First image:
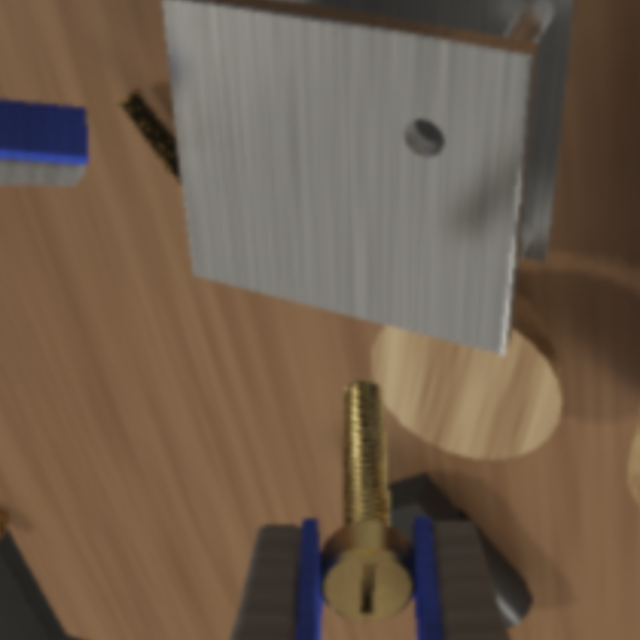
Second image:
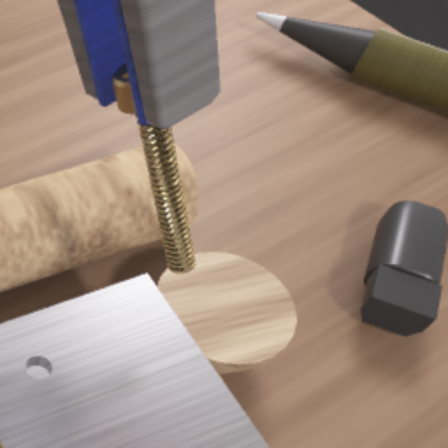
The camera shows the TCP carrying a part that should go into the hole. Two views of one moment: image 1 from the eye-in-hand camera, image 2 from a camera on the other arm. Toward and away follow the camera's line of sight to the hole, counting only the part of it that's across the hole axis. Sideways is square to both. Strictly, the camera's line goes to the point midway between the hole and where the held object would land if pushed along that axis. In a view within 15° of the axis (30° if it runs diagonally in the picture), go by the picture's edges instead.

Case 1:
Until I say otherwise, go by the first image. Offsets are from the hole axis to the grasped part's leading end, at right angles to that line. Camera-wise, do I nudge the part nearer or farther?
nearer
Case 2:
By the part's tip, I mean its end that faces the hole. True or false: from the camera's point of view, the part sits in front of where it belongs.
False
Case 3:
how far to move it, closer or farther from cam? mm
closer, 29.4 mm
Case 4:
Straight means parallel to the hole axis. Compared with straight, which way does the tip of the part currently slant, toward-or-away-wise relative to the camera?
Away from the camera
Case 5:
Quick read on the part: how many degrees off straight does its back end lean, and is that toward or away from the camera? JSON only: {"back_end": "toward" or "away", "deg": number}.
{"back_end": "toward", "deg": 23}
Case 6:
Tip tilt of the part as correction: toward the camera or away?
As correction, the tip should be tilted 23° toward the camera.
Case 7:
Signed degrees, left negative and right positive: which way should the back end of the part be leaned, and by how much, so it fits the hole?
-14°
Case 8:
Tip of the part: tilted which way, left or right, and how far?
14° to the left
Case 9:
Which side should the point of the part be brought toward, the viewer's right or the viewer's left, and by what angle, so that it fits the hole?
The viewer's right, 14°
